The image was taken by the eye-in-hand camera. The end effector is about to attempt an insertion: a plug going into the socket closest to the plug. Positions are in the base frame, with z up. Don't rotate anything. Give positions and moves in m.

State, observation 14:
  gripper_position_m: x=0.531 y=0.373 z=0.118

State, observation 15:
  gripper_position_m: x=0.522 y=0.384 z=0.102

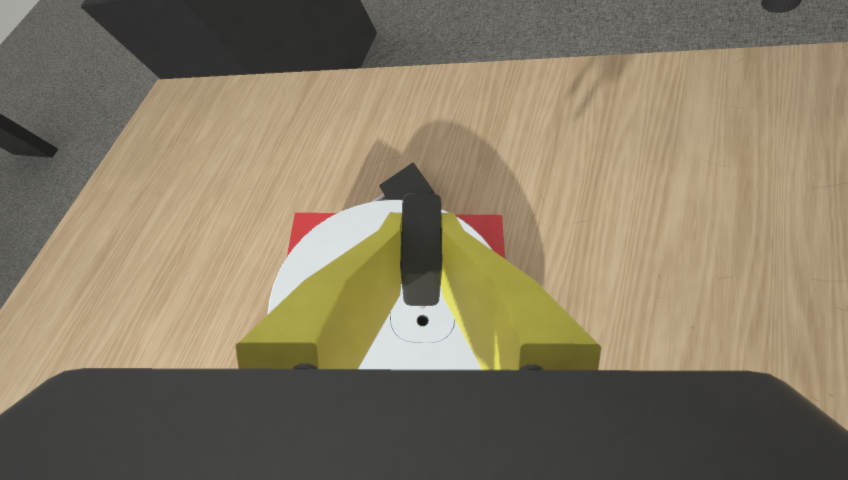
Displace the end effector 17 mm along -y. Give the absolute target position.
x=0.522 y=0.367 z=0.102

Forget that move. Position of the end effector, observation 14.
x=0.531 y=0.373 z=0.118
